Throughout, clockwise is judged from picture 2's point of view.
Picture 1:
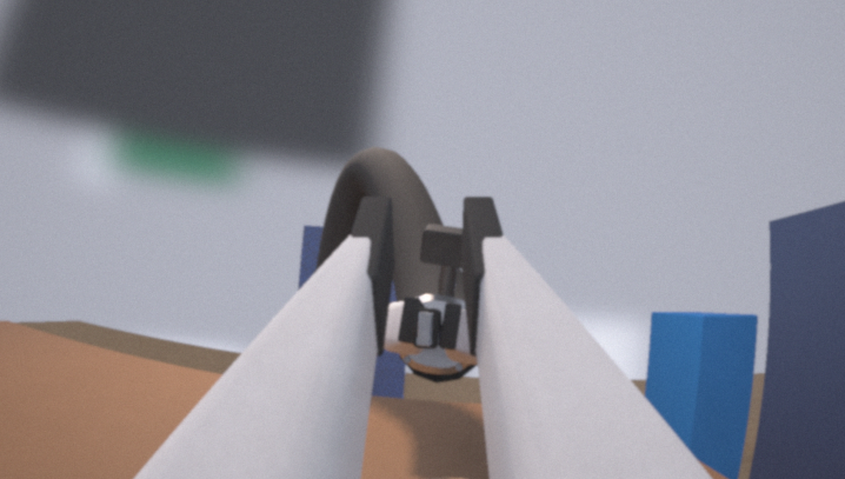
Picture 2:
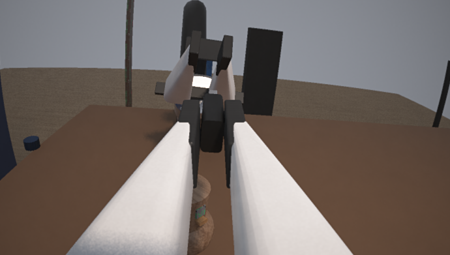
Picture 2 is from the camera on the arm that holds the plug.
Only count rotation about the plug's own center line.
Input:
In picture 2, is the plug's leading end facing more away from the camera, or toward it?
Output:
away
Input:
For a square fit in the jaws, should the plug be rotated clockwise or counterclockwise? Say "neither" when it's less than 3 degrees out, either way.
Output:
counterclockwise
